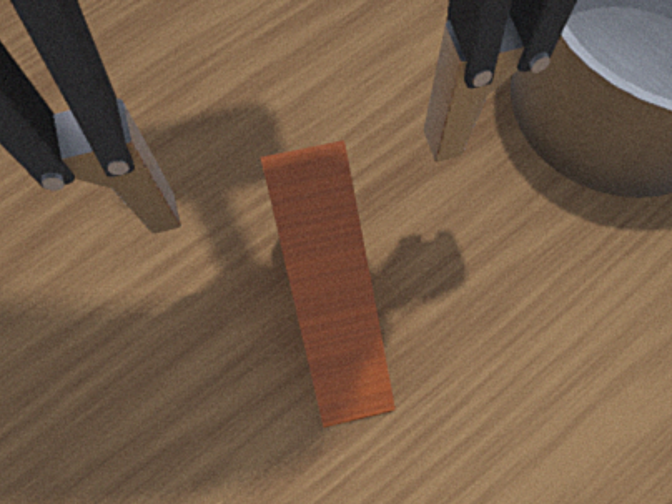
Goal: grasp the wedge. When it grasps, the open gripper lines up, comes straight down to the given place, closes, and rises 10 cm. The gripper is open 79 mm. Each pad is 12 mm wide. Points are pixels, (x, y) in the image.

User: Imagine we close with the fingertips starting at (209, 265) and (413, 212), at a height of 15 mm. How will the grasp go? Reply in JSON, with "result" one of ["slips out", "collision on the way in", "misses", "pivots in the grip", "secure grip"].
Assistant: {"result": "secure grip"}
